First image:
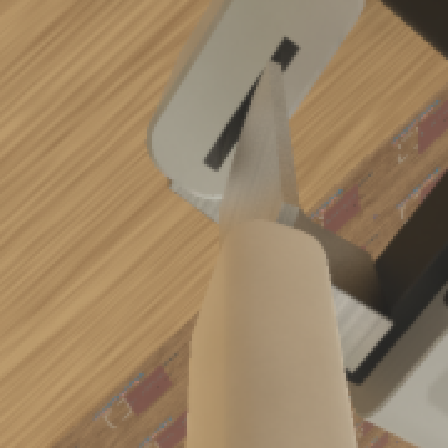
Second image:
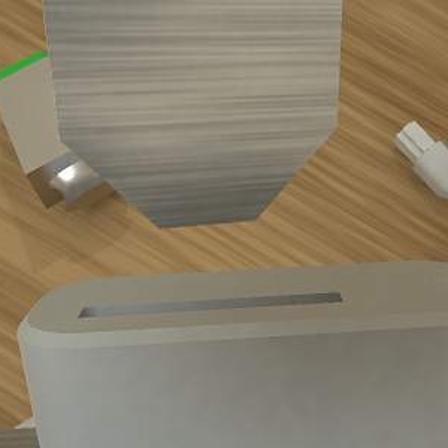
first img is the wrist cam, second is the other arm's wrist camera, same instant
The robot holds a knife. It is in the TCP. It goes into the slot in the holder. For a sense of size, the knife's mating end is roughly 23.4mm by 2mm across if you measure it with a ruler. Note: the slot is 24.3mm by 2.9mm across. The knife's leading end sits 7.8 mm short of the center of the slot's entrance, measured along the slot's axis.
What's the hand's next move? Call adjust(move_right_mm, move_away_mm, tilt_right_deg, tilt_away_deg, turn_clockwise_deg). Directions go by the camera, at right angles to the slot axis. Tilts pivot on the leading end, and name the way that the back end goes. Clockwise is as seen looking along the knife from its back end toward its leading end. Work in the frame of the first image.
adjust(-0.3, 0.1, -5, 1, 15)
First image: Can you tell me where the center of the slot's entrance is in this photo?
(249,106)
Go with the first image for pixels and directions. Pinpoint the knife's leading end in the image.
(248,121)
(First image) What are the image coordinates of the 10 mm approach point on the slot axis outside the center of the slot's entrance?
(245,126)
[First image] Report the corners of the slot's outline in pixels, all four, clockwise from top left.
(284,36), (300,47), (216,172), (202,162)
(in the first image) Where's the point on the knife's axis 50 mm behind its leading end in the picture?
(254,249)
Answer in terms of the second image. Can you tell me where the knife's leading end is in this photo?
(207,223)
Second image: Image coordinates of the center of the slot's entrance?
(211,304)
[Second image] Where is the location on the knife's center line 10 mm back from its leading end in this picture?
(202,106)
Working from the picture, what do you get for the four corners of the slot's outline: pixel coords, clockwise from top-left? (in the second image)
(83,307), (339,292), (343,301), (77,317)
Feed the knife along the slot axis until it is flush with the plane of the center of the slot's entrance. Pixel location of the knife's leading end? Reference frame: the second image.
(214,305)
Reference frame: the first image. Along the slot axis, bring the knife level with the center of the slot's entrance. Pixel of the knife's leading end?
(251,106)
